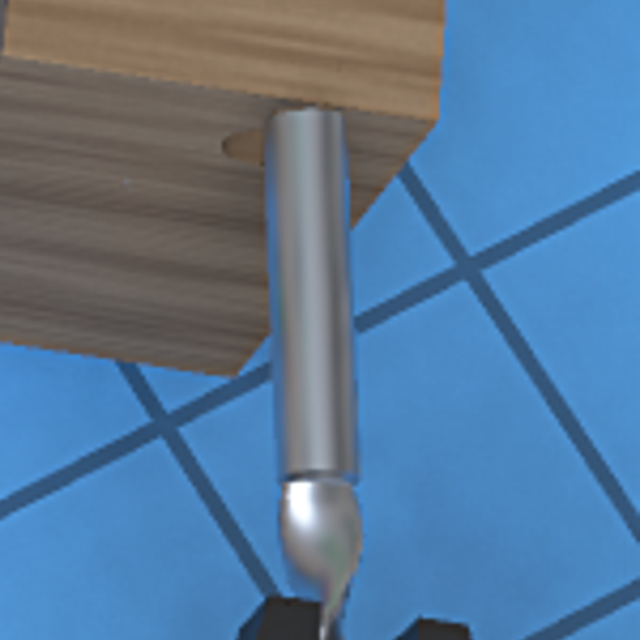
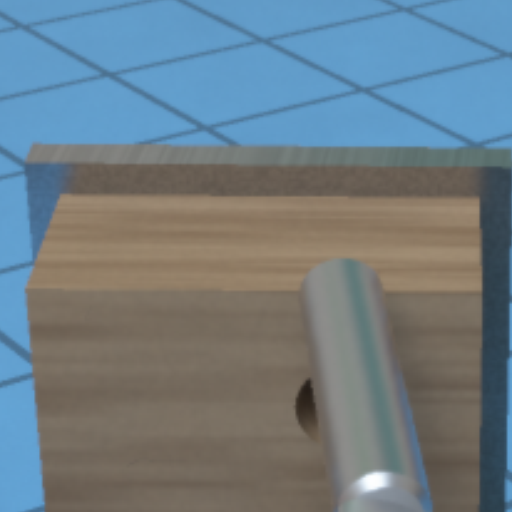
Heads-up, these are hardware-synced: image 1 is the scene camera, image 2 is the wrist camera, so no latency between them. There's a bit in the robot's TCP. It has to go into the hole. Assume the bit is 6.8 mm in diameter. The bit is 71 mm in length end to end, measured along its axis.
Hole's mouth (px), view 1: (266, 148)
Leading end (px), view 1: (303, 114)
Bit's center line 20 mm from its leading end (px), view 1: (313, 346)
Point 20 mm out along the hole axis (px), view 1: (248, 366)
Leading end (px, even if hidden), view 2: (340, 291)
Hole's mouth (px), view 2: (340, 408)
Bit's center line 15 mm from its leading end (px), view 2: (359, 389)
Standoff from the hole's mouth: 1.4 mm
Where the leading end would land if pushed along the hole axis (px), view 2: (341, 284)
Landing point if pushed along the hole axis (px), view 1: (304, 98)
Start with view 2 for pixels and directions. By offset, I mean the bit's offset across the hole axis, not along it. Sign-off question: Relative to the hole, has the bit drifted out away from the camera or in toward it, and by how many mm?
In toward the camera, 11.2 mm
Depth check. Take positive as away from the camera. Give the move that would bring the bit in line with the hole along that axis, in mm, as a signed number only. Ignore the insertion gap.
+11.2
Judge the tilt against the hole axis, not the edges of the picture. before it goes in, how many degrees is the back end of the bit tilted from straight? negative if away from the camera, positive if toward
-4°
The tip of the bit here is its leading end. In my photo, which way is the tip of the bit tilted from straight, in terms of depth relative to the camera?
Toward the camera
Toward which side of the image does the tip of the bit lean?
Left
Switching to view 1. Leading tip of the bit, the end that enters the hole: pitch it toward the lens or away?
Away
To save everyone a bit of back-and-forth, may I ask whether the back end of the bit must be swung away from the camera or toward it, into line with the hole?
Toward
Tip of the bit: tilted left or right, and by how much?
Left by 6°
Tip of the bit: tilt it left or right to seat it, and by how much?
Right by 6°
